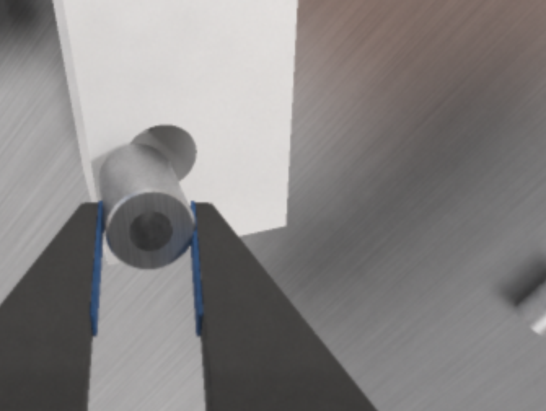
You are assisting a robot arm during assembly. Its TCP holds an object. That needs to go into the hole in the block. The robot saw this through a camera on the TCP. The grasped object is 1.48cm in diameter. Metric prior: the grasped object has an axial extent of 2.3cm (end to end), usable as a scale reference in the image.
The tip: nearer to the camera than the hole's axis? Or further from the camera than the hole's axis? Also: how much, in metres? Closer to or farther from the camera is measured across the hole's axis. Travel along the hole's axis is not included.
0.0004 m further
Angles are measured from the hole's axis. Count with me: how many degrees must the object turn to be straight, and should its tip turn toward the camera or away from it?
13 degrees, toward the camera.
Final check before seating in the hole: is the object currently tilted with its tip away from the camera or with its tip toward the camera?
It is tilted with its tip 13° away from the camera.
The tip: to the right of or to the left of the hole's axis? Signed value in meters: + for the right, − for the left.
-0.0061
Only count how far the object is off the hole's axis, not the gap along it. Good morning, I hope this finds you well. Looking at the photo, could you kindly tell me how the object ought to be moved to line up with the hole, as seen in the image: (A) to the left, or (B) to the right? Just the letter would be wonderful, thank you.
B
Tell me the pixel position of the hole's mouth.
(160, 158)
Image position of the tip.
(136, 179)
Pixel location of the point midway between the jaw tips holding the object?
(146, 212)
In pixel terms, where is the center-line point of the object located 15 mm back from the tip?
(145, 211)
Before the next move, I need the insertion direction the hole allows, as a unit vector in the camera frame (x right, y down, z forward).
[-0.22, -0.54, 0.81]
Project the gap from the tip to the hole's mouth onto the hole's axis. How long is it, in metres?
0.0030 m
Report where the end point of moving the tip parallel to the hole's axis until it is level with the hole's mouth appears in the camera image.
(133, 171)
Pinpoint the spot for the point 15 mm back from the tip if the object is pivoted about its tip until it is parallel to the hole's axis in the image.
(153, 225)
